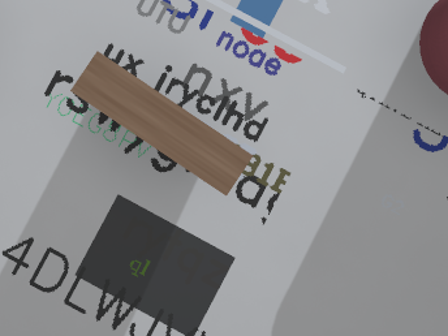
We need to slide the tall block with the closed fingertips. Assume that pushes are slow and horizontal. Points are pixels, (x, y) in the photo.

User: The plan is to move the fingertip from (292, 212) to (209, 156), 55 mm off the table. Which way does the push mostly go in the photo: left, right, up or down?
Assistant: left

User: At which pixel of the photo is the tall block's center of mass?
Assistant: (156, 123)

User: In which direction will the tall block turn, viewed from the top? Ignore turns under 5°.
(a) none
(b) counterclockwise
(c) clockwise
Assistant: a
